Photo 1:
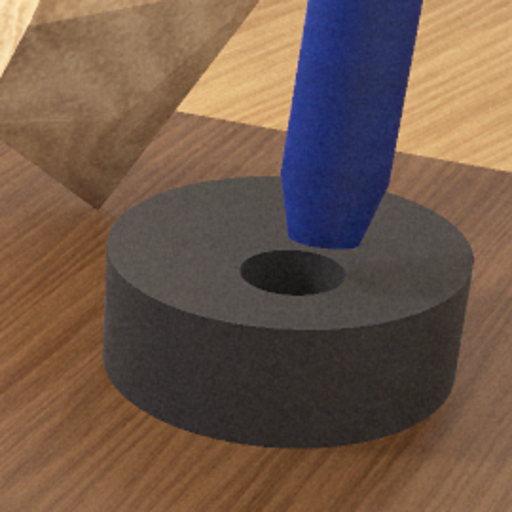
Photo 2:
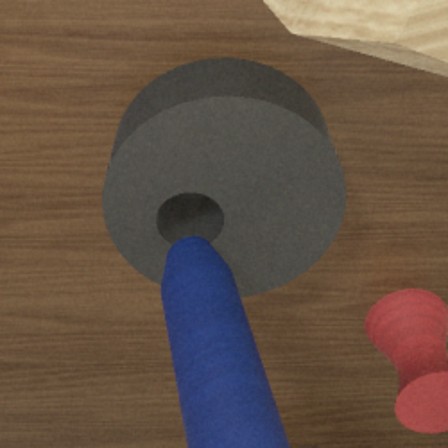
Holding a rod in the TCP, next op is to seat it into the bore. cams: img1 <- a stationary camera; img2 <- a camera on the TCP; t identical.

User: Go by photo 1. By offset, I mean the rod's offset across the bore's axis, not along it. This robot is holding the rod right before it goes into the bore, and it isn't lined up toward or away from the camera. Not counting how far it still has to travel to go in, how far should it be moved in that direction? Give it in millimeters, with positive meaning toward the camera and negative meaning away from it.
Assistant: -1.7 mm

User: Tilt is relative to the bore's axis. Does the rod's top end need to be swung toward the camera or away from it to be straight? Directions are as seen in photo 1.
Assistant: The top end needs to be swung toward the camera.

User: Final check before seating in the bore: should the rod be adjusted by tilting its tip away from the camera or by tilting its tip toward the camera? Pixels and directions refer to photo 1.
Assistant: It should be adjusted by tilting its tip 11° away from the camera.
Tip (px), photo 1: x=323, y=239
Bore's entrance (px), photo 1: x=292, y=272
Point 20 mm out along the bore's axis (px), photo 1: x=303, y=165
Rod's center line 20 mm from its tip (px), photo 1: x=343, y=123
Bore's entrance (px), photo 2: x=190, y=220
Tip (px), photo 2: x=189, y=255
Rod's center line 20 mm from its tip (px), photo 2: x=204, y=315
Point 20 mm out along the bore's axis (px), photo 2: x=188, y=276
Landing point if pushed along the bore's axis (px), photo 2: x=190, y=236
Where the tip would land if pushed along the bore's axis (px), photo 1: x=319, y=278

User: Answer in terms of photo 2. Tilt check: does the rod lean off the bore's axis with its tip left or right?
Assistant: Left

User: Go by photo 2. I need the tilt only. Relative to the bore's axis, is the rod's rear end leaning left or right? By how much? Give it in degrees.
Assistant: 11° right
